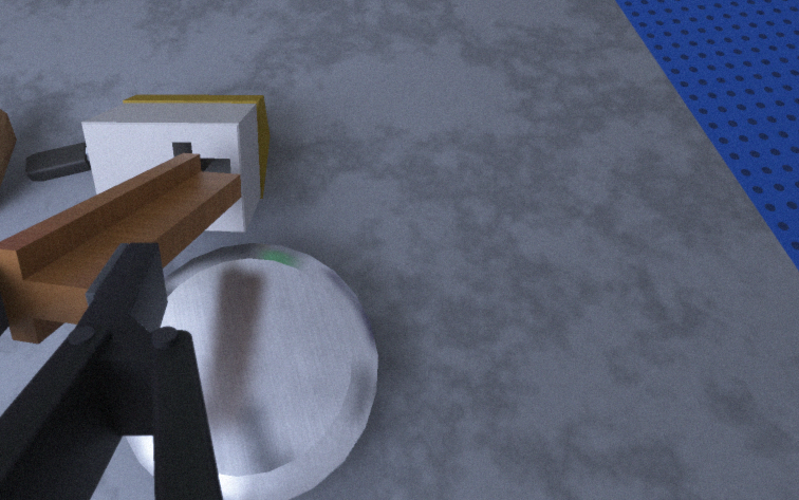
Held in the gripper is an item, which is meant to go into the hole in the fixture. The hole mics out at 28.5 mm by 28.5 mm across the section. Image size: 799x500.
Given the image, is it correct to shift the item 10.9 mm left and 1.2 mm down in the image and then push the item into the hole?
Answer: Not yet. Swing the item's back end 8° right and 3° down in the image, pivoting on its tip. Then make that move, and guide it straight in.

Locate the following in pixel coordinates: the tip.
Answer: (213, 183)

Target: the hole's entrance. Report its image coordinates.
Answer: (203, 170)

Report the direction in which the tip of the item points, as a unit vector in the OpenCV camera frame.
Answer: [0.22, -0.37, 0.90]

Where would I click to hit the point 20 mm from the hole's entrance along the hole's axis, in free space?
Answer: (191, 183)

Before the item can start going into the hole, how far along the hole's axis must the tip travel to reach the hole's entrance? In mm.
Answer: 23.0 mm

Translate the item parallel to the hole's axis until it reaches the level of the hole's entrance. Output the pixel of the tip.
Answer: (224, 168)

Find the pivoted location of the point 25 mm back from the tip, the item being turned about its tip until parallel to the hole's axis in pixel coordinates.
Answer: (198, 204)
